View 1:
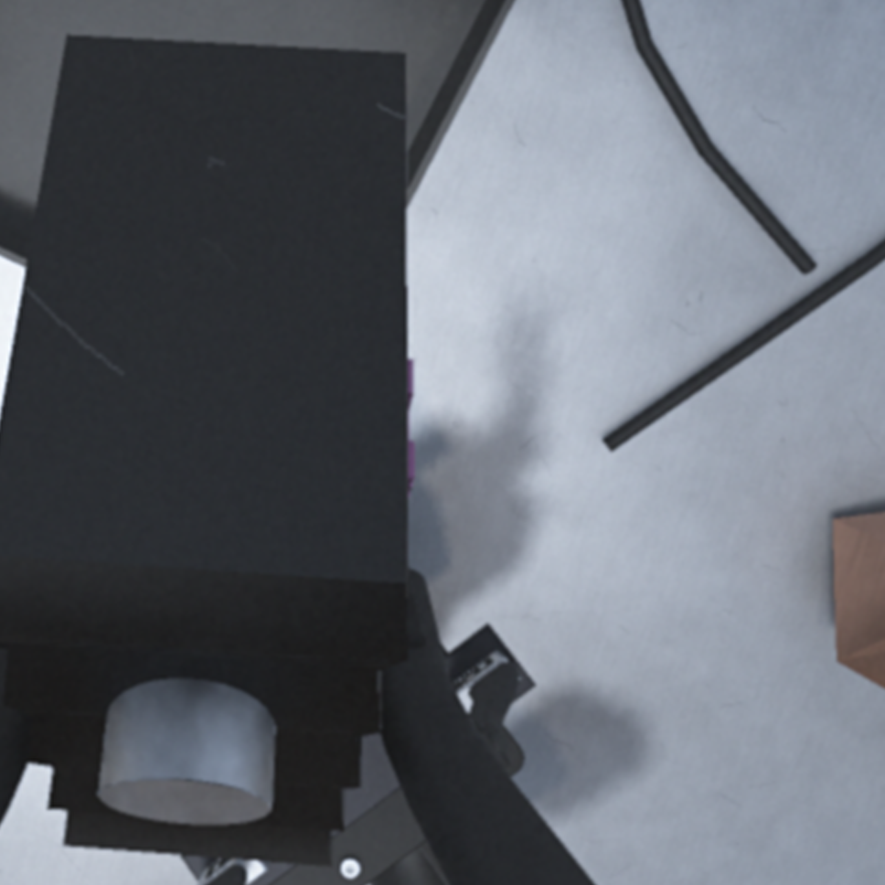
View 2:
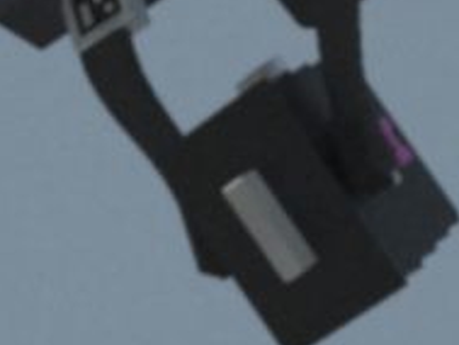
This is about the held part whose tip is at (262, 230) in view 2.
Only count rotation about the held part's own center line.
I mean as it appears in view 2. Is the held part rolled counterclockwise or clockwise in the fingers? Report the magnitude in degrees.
Counterclockwise, 4°
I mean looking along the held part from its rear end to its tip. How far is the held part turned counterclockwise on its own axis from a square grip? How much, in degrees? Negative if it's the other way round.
-4
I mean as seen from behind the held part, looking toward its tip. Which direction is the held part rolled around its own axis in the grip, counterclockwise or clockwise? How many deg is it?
Clockwise, 4°
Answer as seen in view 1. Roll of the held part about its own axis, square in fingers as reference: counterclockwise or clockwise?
Clockwise
